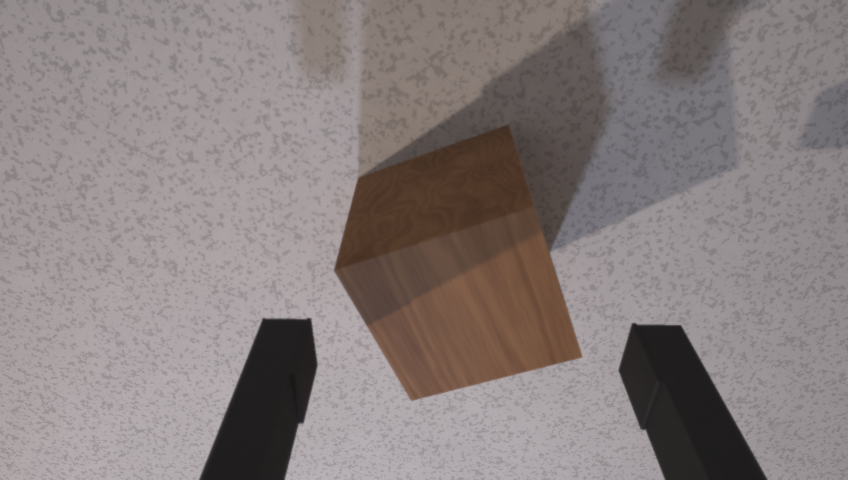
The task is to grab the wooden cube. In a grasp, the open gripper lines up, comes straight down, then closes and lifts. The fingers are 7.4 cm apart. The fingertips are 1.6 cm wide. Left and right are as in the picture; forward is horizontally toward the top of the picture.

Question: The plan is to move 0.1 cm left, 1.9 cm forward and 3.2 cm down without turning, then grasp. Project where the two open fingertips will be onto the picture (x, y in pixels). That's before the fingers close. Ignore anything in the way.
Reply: (326, 207) and (602, 211)

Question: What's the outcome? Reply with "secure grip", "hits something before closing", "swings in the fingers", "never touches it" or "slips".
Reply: secure grip

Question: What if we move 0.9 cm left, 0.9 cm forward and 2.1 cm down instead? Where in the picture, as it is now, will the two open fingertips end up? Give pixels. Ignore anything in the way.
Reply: (293, 258) and (575, 262)

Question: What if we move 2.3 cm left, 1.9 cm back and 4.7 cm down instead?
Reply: (278, 283) and (503, 287)
